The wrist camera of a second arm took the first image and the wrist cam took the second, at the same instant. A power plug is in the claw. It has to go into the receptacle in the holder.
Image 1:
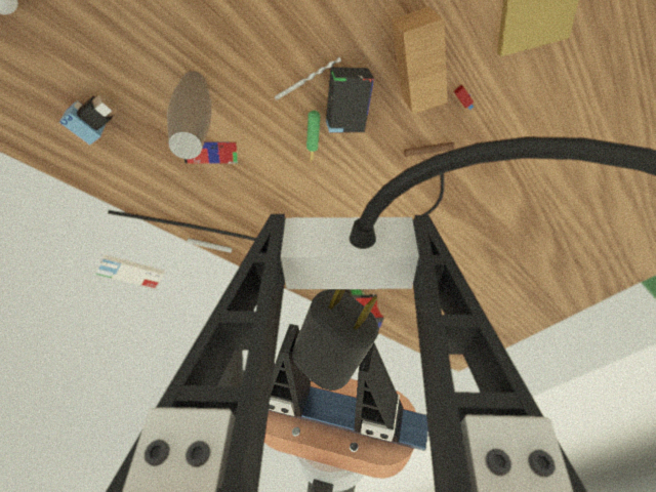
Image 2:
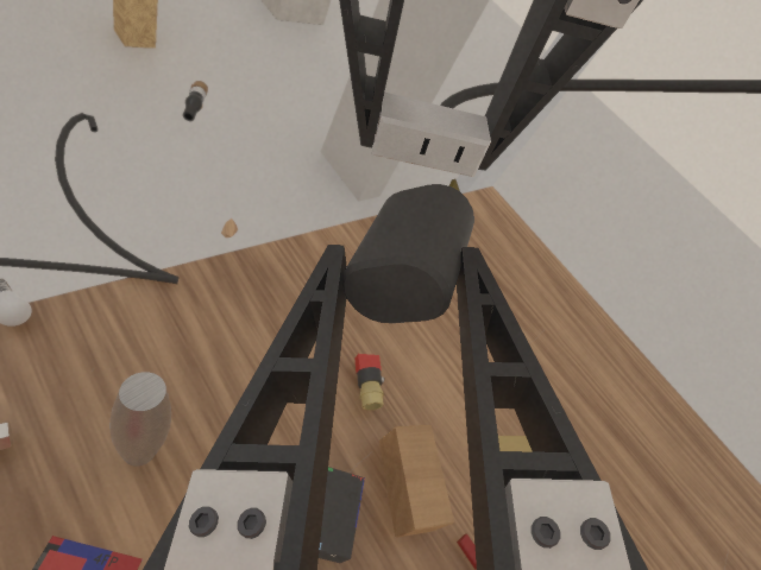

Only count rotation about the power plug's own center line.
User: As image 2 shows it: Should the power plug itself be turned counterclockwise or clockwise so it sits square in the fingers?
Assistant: clockwise

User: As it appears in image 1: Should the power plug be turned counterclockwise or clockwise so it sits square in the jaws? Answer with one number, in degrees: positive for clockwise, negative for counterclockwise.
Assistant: -23

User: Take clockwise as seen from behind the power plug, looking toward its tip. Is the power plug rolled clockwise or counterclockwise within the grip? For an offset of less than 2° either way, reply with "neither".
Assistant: counterclockwise

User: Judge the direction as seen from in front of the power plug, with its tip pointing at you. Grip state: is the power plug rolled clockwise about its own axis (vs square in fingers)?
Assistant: yes
